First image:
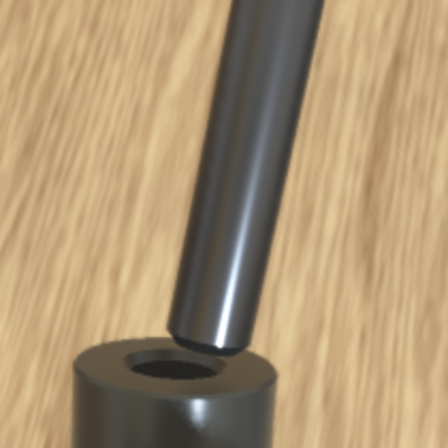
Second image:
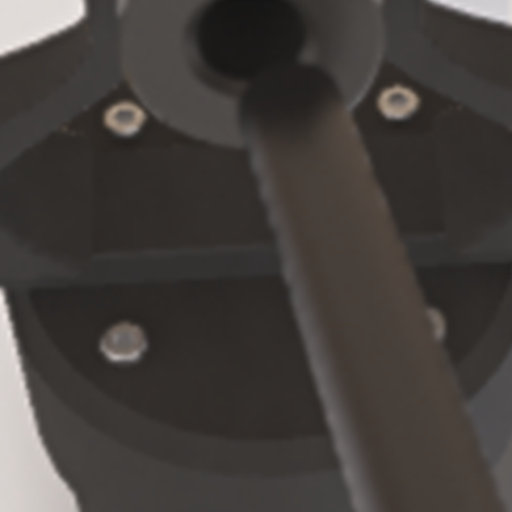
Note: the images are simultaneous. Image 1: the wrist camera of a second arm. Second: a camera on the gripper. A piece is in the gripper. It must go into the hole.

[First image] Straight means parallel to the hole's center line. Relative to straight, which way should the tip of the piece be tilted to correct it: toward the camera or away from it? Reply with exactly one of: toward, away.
away
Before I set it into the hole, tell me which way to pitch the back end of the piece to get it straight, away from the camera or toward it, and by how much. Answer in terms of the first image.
Toward the camera by 5°
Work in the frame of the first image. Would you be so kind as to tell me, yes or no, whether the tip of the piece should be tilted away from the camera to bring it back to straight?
Yes
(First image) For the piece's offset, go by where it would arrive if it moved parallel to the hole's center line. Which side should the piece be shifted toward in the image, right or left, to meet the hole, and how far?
Left, 3.4 mm
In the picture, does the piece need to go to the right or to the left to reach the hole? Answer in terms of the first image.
It needs to go to the left.
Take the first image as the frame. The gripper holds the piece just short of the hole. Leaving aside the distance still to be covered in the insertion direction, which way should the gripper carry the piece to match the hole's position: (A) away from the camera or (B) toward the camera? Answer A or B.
A
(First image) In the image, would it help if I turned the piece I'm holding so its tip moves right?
Yes
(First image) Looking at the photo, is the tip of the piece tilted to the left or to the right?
To the left.
